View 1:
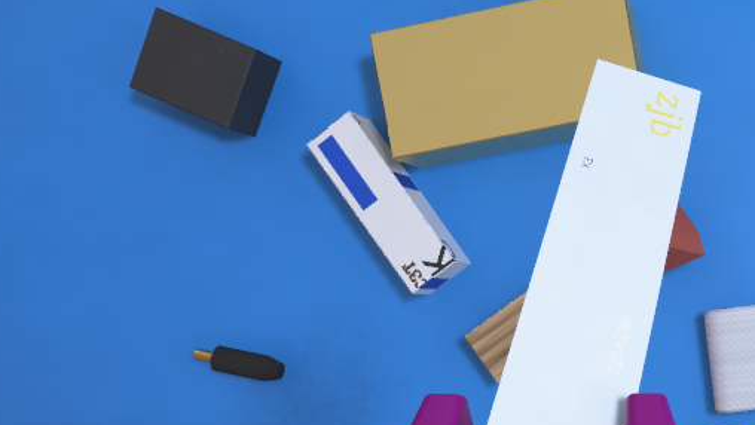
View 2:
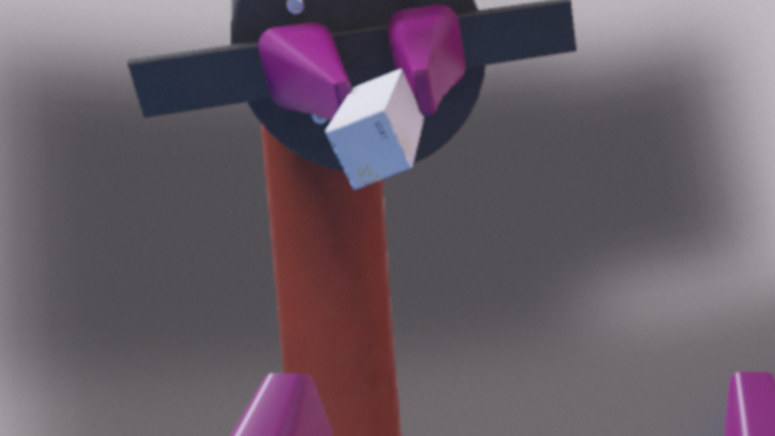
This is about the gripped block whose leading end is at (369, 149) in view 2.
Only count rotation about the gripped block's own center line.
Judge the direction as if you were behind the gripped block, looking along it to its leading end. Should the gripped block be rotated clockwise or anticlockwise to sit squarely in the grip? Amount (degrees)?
14° anticlockwise

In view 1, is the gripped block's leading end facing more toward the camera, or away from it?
Away

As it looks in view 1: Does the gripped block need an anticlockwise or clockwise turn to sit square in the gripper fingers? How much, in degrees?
14° anticlockwise
